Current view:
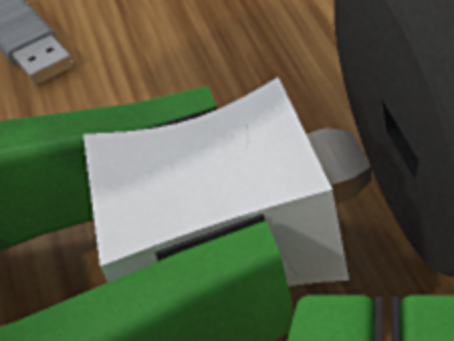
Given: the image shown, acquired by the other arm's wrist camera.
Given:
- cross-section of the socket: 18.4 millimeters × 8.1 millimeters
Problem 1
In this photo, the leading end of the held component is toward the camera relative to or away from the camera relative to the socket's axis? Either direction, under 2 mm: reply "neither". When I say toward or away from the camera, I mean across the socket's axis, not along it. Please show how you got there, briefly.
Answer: Tip at (362, 157), socket at (400, 142)
Gap along the axis ≈ 7.7 mm
Pushed straight in, it lands at (396, 145)
Its miss has a component of 4.6 px away from the camera
Scale that way ≈ 1.23 px/mm
Offset = 4.6 / 1.23 = 3.7 mm
Answer: away
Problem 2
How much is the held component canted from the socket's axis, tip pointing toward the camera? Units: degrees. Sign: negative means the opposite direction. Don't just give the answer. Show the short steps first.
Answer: If it were straight, the held component would be seen about 78° from end-on
It's seen about 80° from end-on
Its rear end leans 80 - 78 = 2° away from the camera, so its tip points toward the camera
Answer: +2
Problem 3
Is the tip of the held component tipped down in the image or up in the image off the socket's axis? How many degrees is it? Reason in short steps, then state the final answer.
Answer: Tip at (362, 157)
50 mm back along its center line: (118, 237)
If it were straight, that would be at (118, 242)
The difference has a component of 5.2 px up in the image
At about 5.25 px/mm, that's 5.2 / 5.25 = 1.0 mm
Its rear end leans asin(1.0 / 50) = 1° that way, so its tip points down in the image
Answer: down, 1 degree
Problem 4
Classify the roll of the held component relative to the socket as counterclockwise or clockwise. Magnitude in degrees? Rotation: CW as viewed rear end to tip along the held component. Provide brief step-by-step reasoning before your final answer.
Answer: Across its tip, its midline runs from (361, 148) to (363, 166)
Matched to the socket, that would run from (361, 150) to (363, 165)
So it's rolled about 8° counterclockwise
Answer: counterclockwise, 8 degrees
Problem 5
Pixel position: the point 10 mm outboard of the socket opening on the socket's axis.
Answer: (354, 157)
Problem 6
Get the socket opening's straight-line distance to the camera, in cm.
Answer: 17.1 cm
